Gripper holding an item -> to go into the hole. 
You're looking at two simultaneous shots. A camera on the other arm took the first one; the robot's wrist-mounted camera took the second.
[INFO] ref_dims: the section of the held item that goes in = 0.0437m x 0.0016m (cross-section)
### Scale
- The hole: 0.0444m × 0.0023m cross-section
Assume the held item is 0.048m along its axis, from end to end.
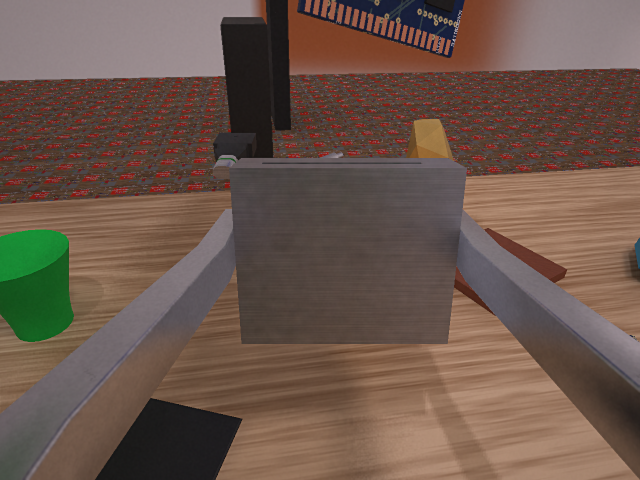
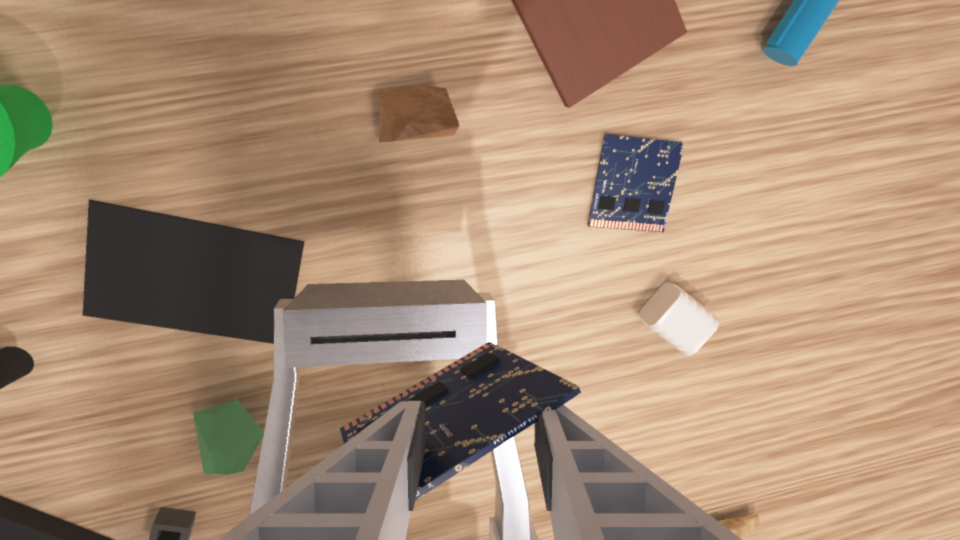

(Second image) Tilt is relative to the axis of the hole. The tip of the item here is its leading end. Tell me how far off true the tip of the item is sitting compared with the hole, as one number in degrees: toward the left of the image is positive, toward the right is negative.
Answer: 10°
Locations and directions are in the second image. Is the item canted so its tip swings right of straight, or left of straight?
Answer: Left
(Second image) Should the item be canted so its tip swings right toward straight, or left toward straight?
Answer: Right
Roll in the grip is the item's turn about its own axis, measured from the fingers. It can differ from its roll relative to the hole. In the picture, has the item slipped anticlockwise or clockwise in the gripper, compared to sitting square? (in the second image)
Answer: anticlockwise
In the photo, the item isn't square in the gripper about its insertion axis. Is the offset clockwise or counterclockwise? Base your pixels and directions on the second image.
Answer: Counterclockwise
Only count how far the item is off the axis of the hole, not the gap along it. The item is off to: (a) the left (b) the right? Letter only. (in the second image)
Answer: b
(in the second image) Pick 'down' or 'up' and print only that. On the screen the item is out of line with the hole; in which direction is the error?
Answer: down
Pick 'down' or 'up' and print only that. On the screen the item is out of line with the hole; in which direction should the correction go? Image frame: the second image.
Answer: up
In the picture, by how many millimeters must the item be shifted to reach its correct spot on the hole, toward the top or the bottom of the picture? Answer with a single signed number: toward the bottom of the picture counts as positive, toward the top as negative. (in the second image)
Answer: -5 mm
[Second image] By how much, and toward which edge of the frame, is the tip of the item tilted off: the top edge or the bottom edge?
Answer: 4° toward the bottom edge
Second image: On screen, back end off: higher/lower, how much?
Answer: Higher, 4°
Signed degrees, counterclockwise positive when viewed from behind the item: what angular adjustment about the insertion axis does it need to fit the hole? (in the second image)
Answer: -25
